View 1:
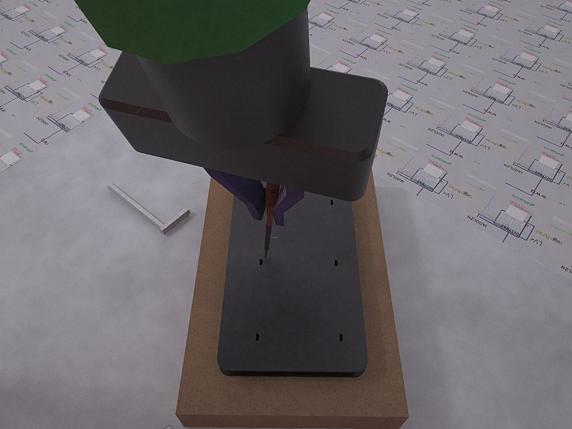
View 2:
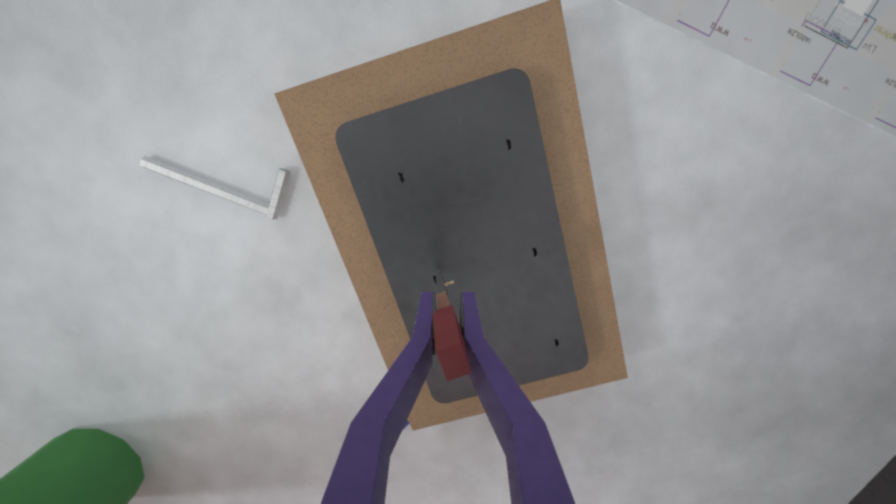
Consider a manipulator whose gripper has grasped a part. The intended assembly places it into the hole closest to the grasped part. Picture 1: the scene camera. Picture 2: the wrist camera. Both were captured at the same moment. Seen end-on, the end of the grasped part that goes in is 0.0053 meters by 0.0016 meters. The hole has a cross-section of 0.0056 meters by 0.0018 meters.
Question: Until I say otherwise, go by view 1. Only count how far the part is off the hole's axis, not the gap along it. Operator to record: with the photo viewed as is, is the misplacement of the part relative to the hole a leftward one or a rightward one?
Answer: Rightward
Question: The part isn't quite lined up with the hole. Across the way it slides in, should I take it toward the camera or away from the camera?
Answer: toward
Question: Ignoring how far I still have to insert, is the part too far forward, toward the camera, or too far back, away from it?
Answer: It's too far back.
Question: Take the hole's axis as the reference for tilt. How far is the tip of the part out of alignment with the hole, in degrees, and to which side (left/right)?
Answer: 5 degrees, left
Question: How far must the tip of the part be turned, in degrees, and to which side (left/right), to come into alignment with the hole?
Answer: 5 degrees, right
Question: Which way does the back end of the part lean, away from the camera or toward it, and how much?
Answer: Away from the camera, 2 degrees.
